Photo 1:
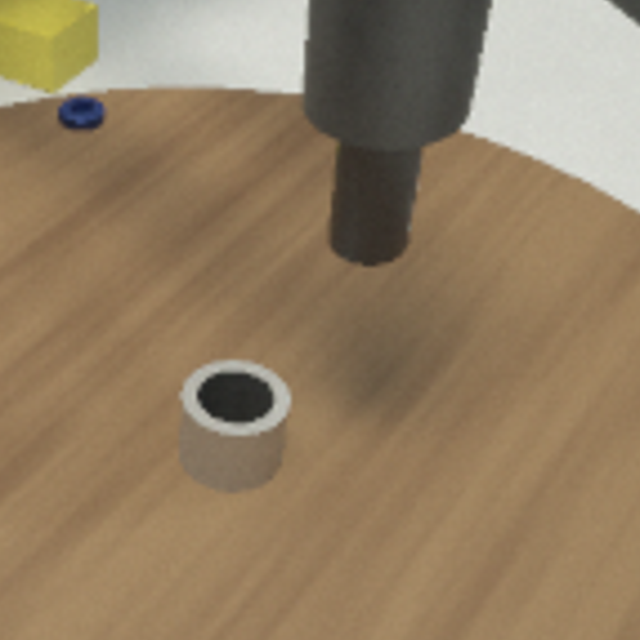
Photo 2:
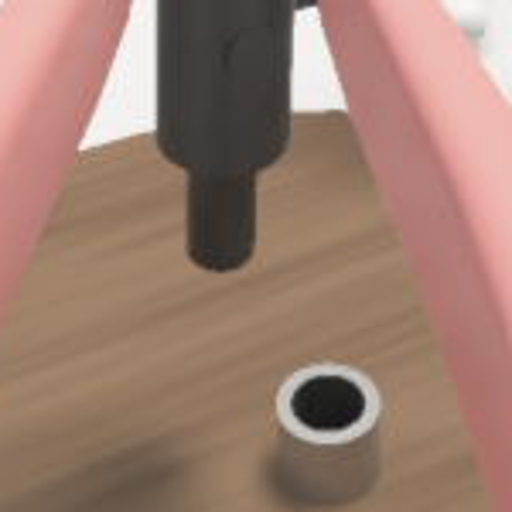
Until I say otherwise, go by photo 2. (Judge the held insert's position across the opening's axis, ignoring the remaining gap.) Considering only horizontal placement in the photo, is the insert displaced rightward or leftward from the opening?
It's displaced leftward.
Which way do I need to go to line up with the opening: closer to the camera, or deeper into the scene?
Closer to the camera.
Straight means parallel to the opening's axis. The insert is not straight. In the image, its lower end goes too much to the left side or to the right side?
left
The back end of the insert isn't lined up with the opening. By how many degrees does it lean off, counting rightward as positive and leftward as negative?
+4°
